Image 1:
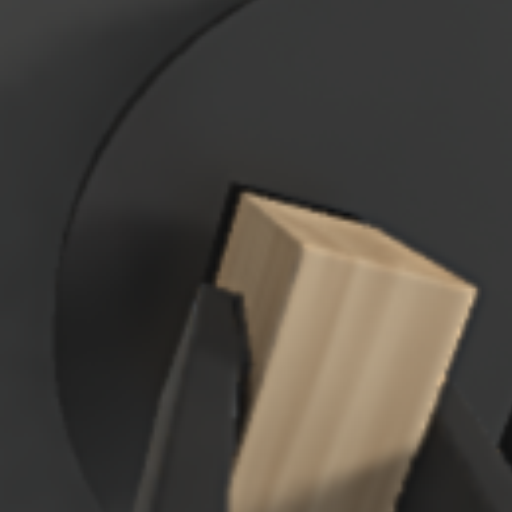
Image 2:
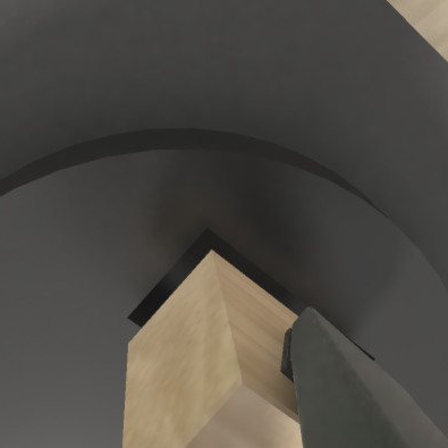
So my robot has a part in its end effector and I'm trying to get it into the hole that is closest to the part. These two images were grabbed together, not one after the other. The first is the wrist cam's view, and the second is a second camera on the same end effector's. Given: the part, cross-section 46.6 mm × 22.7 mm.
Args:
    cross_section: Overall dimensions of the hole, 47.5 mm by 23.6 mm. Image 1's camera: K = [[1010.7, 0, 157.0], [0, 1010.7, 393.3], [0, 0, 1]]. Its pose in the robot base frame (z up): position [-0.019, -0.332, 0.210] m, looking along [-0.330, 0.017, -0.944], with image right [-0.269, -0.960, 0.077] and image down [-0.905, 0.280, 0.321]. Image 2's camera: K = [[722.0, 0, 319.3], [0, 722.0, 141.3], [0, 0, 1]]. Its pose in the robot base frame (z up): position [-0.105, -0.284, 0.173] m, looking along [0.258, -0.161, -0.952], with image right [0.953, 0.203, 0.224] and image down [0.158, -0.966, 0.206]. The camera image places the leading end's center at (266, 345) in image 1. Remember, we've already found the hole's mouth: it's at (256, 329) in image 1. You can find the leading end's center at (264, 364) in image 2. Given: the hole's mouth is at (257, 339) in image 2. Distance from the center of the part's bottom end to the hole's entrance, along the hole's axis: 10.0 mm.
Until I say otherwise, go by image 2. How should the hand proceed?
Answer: It's lined up and straight, so slide it straight in.
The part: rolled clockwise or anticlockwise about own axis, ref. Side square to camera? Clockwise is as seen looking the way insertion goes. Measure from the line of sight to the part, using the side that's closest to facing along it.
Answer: Anticlockwise
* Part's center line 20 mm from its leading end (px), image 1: (290, 382)
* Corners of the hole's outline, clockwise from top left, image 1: (230, 181), (360, 216), (279, 463), (157, 436)
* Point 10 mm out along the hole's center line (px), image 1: (266, 345)
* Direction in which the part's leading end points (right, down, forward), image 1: [-0.08, -0.32, 0.94]
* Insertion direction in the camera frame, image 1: [-0.08, -0.32, 0.94]
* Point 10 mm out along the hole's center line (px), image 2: (264, 363)
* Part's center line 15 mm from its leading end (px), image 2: (277, 407)
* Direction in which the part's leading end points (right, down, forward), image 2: [-0.22, -0.21, 0.95]
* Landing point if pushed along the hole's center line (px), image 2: (256, 339)
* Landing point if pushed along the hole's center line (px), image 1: (256, 329)
